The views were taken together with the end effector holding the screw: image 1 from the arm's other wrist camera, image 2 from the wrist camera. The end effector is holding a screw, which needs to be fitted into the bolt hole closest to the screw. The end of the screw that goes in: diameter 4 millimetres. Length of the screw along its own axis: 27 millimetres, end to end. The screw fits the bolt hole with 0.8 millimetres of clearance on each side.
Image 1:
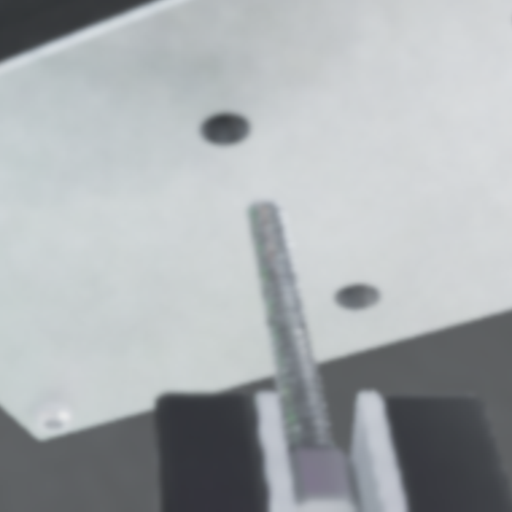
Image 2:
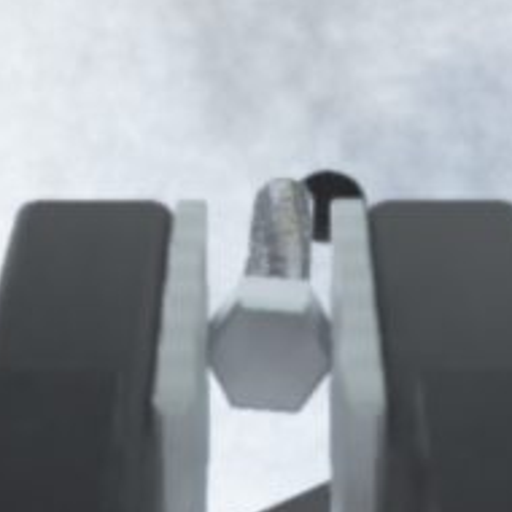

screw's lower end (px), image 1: [264, 207]
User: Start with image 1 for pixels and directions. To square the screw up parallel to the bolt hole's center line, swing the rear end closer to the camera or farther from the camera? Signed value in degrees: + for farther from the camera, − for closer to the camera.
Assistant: -5
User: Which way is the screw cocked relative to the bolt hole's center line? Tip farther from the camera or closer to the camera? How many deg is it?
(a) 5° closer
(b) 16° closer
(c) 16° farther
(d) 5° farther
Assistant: a
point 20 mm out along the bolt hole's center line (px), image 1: [254, 311]
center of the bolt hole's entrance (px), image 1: [225, 129]
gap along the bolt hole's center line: 7.1 mm
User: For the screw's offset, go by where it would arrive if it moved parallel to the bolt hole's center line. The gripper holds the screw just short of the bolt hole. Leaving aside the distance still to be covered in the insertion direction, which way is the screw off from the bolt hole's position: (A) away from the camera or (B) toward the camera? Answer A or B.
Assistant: A
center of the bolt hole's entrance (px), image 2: [327, 207]
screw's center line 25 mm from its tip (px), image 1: [317, 481]
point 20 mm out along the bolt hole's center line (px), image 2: [332, 332]
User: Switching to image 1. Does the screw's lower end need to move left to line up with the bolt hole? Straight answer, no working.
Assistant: yes
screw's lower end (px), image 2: [283, 204]
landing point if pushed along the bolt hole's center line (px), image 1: [253, 147]
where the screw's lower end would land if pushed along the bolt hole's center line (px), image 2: [284, 165]
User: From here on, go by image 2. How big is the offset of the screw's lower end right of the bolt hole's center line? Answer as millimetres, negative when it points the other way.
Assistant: -3.0
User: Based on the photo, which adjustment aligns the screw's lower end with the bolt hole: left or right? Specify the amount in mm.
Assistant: right, 3.0 mm
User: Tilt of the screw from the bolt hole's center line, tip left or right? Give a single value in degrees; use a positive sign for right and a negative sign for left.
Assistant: 1
